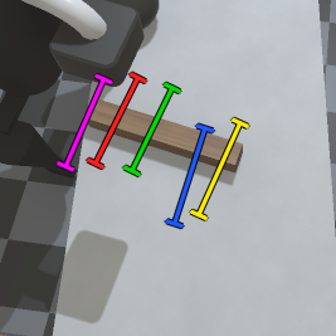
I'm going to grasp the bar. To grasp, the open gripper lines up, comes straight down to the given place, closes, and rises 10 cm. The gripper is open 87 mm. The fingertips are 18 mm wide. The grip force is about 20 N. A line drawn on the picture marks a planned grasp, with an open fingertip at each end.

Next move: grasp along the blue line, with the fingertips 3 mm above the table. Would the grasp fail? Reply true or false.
false
